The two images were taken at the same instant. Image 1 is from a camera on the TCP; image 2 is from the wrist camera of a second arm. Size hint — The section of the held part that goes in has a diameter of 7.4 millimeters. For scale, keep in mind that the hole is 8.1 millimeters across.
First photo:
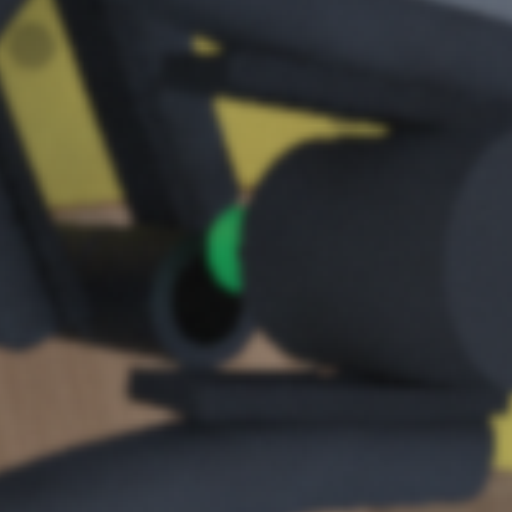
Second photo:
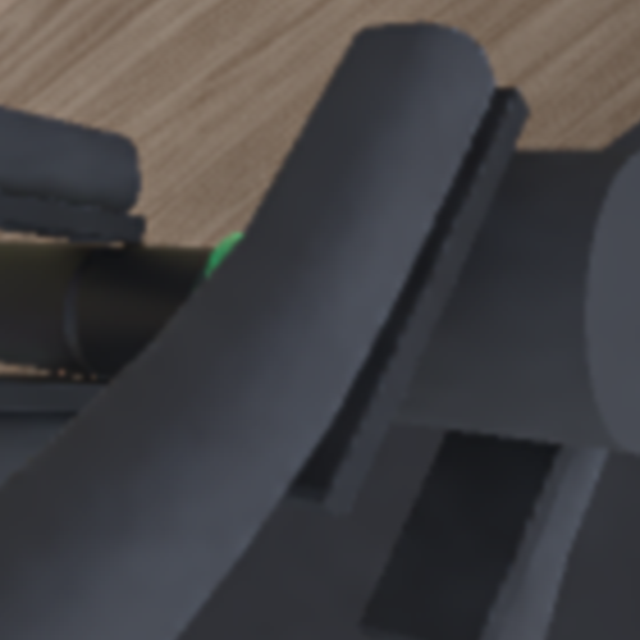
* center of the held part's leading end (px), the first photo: [241, 247]
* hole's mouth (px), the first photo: [209, 300]
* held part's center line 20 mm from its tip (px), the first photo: [395, 254]
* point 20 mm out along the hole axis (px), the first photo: [355, 319]
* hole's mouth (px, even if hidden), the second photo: [236, 323]
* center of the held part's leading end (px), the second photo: [237, 279]
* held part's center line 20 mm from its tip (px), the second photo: [453, 289]
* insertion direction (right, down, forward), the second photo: [-0.74, -0.12, 0.66]
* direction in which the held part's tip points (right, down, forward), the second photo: [-0.73, -0.10, 0.68]
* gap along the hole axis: 0.003 m
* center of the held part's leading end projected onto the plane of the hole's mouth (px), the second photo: [211, 277]
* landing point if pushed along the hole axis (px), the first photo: [222, 246]
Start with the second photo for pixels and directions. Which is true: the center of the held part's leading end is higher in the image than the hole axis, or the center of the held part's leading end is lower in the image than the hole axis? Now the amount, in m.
0.003 m higher
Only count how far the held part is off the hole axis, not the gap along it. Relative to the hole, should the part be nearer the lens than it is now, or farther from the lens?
Farther
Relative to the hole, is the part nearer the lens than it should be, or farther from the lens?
Nearer
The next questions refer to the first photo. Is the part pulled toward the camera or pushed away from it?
pushed
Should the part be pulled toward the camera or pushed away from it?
pulled
